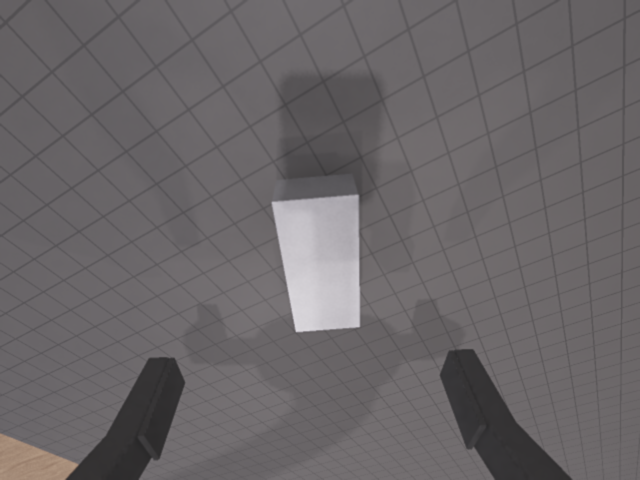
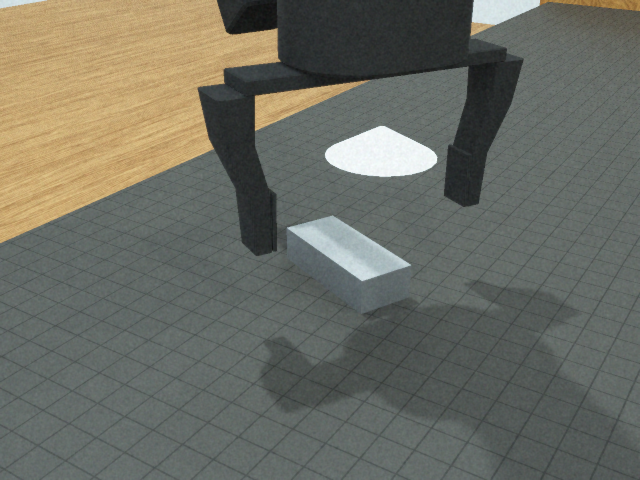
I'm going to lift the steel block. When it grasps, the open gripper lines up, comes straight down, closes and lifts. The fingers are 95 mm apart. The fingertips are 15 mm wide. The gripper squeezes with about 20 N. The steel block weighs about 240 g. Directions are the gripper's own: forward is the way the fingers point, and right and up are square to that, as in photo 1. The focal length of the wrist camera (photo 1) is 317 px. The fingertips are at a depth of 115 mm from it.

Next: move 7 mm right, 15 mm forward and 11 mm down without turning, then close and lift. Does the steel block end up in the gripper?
No.
